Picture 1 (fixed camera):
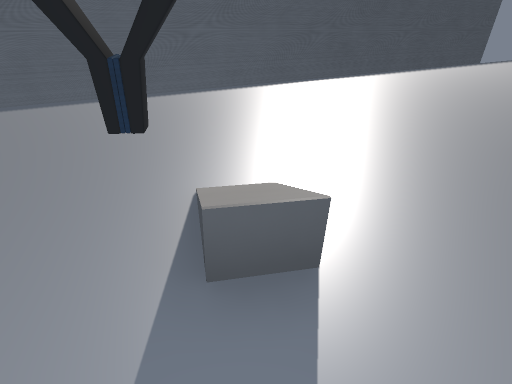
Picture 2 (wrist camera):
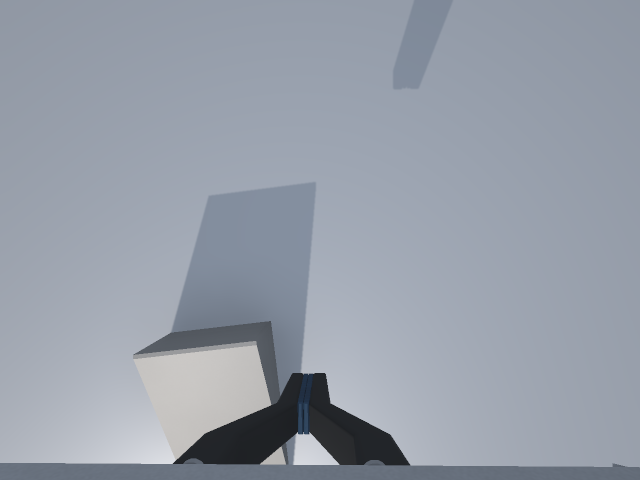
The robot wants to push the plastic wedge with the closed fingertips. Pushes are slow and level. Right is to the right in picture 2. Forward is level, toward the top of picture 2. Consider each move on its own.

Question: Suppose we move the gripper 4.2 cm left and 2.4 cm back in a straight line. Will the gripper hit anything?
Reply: No.

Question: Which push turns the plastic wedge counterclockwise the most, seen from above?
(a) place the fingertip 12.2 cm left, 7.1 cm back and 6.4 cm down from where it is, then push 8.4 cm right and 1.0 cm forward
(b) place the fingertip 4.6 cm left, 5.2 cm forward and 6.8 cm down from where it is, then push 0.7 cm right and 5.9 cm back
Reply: (a)

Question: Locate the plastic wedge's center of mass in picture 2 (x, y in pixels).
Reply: (220, 391)
